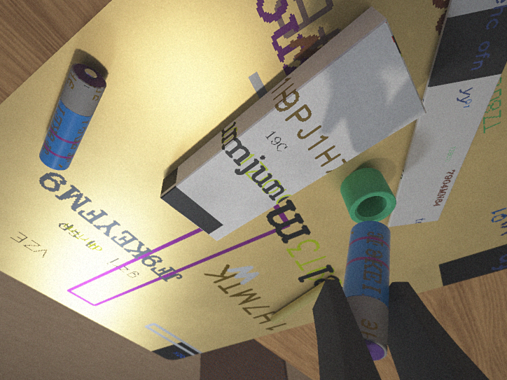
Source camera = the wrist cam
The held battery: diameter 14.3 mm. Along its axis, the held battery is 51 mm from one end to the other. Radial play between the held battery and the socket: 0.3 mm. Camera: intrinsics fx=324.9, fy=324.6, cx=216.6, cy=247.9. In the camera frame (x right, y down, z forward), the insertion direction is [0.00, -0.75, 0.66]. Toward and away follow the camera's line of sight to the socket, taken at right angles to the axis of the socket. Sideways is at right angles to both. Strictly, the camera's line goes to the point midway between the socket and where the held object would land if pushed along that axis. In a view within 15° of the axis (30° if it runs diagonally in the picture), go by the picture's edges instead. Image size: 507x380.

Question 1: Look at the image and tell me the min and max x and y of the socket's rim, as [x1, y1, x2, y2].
[358, 198, 387, 219]
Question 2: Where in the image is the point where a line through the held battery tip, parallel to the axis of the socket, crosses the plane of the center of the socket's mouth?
(343, 171)
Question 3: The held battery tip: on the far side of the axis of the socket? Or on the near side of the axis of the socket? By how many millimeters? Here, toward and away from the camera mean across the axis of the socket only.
Near side, 32 mm
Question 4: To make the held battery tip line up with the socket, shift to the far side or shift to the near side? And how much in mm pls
Far side, 32 mm
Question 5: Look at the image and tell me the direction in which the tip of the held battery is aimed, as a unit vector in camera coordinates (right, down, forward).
[0.34, -0.72, 0.60]
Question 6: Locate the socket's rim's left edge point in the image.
(358, 214)
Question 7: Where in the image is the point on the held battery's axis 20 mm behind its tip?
(366, 272)
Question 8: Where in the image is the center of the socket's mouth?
(372, 208)
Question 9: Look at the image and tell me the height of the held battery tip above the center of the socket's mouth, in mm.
41 mm
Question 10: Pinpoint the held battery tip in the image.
(370, 233)
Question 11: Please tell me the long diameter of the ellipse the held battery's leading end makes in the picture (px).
40 px
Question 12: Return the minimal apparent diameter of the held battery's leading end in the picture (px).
26 px
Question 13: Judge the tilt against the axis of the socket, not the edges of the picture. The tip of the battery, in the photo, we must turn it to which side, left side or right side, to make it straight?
left
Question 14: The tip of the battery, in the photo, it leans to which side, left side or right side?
right
